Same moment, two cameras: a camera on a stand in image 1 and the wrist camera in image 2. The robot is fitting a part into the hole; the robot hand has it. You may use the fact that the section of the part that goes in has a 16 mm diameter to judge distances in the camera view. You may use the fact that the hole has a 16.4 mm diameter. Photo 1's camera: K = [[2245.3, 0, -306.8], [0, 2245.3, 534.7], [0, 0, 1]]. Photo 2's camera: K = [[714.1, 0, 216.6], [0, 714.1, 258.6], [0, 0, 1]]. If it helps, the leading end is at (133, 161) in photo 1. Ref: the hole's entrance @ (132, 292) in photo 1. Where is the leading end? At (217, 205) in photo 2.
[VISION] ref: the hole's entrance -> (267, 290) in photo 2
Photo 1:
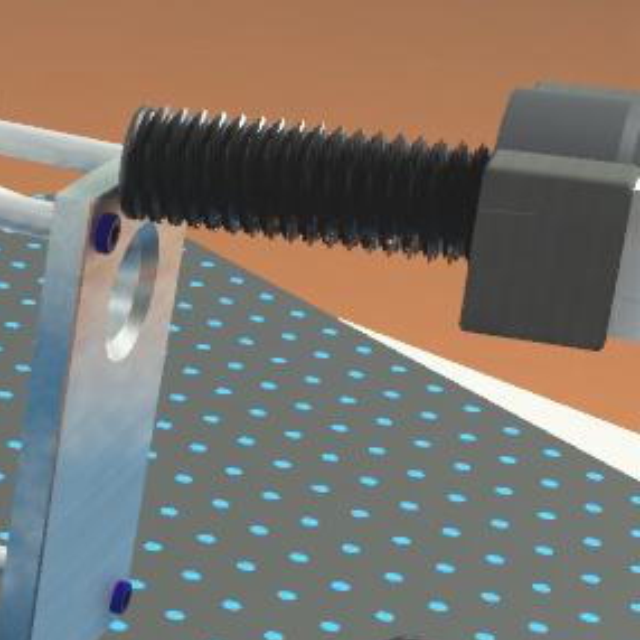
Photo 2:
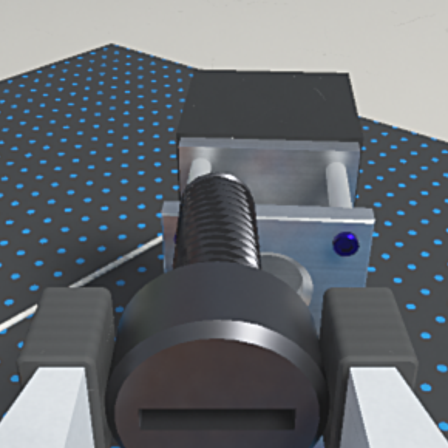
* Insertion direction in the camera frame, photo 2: [0.07, -0.57, 0.82]
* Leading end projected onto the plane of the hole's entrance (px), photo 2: (217, 203)
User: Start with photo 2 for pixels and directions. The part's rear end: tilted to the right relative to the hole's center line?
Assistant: Yes
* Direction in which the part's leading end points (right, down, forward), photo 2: [0.00, -0.52, 0.85]
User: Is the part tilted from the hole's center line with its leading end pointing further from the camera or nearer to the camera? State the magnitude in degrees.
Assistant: Further, 3°
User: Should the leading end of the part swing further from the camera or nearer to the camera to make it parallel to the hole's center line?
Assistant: Nearer
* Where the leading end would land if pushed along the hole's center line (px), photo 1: (128, 160)
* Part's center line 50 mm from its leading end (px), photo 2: (217, 360)
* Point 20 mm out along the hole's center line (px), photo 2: (265, 349)
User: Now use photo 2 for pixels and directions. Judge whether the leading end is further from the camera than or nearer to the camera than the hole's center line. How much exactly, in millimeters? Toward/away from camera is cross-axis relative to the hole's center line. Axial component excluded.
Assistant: Nearer, 21.5 mm
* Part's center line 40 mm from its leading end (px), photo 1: (439, 201)
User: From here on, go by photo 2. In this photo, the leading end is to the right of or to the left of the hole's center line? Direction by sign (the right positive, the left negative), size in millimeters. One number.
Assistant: -12.1
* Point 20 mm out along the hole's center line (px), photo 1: (268, 323)
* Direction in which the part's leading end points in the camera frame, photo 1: [-0.90, -0.19, 0.39]
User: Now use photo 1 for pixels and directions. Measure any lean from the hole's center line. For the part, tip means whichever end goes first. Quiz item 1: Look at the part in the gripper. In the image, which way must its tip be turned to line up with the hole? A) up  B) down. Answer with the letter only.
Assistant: A
